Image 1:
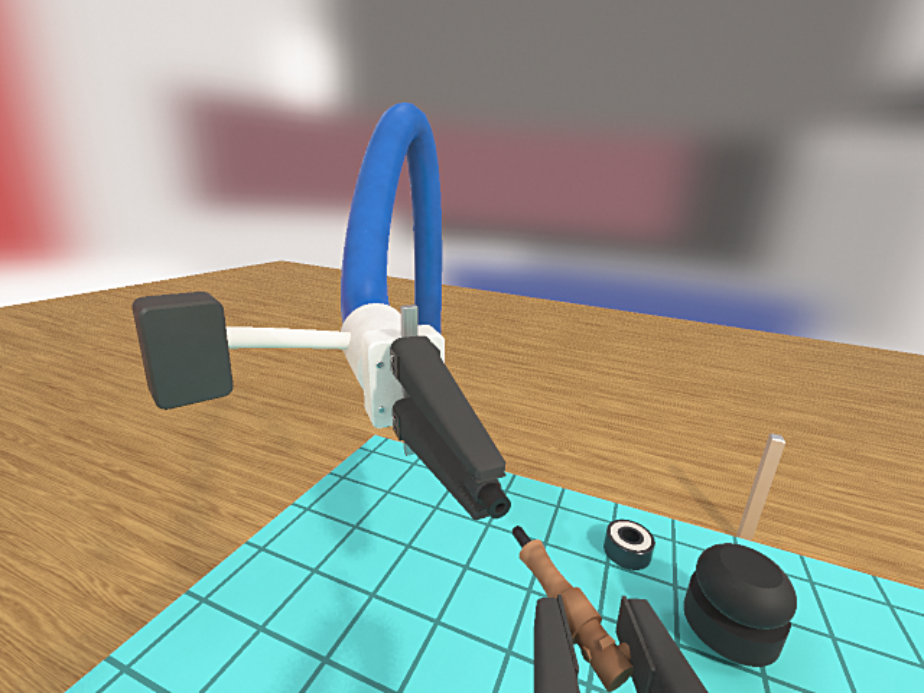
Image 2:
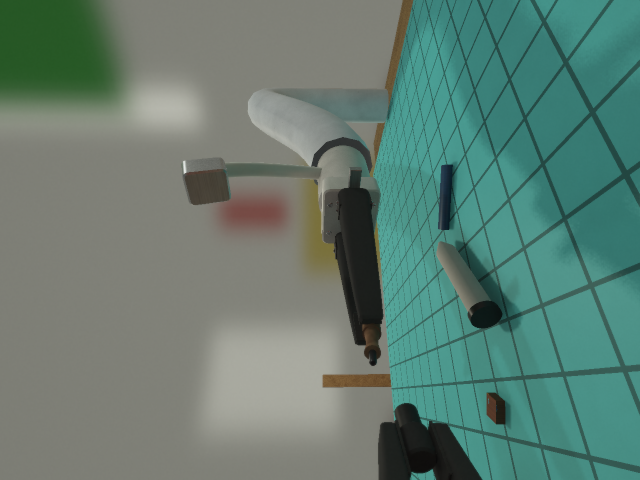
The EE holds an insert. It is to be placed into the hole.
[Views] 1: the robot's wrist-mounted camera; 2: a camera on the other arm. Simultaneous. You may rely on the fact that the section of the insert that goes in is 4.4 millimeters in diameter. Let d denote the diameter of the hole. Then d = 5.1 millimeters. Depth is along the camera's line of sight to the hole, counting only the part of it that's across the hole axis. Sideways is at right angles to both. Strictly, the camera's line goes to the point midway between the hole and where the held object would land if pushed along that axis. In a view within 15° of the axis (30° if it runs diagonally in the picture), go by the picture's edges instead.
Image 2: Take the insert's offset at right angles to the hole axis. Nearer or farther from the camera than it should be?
nearer
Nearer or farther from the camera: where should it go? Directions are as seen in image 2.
farther
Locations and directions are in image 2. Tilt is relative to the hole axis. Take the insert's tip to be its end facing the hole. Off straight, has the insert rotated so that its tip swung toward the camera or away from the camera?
Toward the camera
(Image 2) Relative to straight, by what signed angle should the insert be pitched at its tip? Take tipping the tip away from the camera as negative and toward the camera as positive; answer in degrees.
-5°
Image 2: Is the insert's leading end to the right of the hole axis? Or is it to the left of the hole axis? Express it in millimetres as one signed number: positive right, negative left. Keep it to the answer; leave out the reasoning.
-9.9
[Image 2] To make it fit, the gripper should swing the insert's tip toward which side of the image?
Right
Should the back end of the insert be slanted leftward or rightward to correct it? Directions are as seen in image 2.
It should be slanted leftward.
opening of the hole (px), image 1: (500, 508)
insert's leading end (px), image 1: (515, 528)
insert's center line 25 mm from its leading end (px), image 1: (555, 585)
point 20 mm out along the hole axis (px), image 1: (523, 539)
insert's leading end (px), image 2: (372, 363)
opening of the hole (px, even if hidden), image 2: (405, 412)
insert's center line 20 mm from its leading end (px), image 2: (372, 343)
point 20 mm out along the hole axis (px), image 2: (396, 382)
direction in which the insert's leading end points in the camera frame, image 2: [-0.11, 0.24, -0.96]
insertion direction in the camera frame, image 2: [0.01, 0.29, -0.96]
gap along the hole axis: 25.1 mm
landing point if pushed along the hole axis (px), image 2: (380, 399)
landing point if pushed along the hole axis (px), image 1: (486, 488)
